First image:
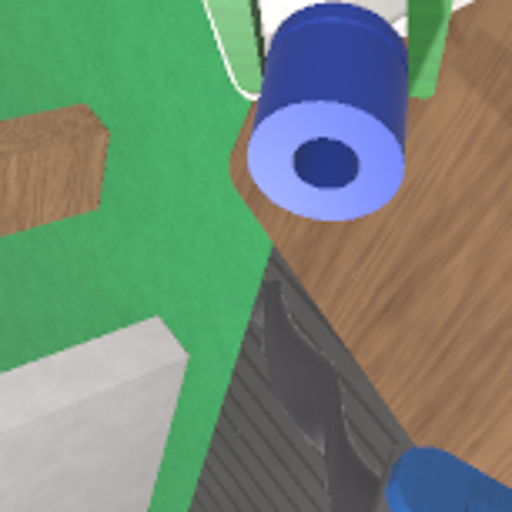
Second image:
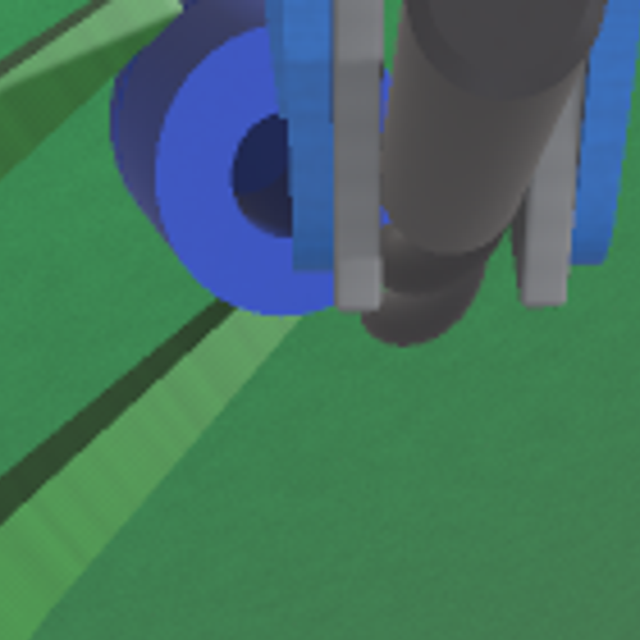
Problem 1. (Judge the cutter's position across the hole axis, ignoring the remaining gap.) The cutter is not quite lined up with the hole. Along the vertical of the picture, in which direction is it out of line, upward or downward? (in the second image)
Downward
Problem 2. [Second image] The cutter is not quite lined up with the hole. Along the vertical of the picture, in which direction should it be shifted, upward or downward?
Upward
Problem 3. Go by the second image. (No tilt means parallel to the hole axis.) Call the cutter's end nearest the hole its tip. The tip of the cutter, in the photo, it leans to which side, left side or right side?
right
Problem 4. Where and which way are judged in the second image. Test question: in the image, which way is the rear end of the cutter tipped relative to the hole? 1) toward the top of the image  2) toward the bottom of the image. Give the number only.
1
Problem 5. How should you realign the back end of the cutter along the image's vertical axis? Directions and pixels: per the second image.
Tilt it down
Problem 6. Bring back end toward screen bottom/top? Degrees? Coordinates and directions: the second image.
Toward screen bottom, 24°
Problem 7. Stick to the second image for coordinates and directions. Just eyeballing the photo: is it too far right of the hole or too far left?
It's too far right.
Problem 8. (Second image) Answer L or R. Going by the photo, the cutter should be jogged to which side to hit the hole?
L
